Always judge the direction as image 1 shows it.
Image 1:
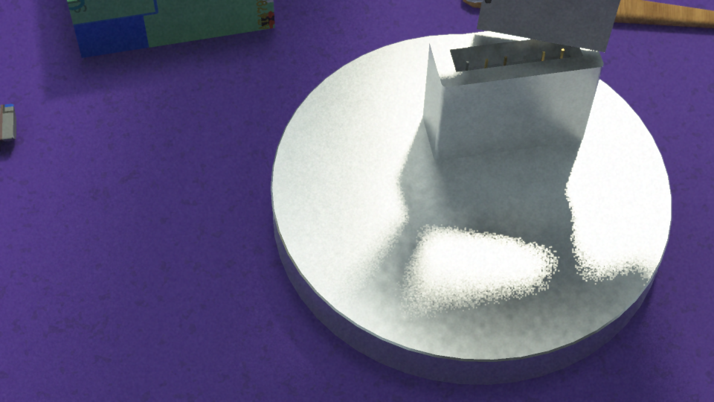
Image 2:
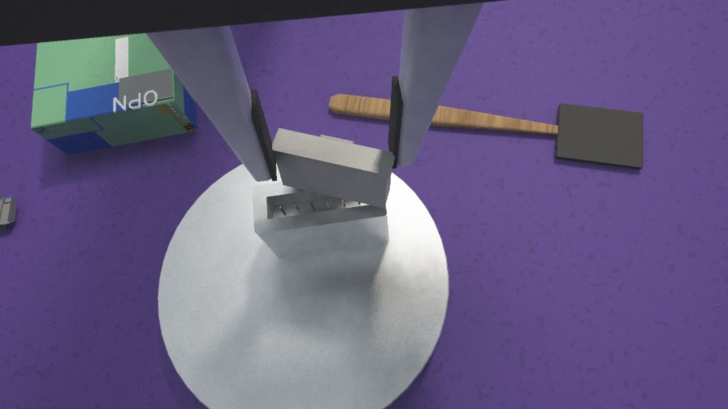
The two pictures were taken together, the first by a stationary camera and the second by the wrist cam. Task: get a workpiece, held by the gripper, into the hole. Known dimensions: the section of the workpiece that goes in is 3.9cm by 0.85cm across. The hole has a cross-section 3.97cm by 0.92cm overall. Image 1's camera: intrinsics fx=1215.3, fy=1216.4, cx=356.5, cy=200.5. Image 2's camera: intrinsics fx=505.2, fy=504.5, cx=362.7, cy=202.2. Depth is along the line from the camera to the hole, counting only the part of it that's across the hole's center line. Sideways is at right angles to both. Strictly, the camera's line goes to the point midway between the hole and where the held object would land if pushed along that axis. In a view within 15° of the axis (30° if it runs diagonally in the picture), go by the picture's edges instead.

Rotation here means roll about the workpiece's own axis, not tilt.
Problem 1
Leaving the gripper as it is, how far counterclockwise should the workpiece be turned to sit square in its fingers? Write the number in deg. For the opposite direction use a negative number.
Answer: 21
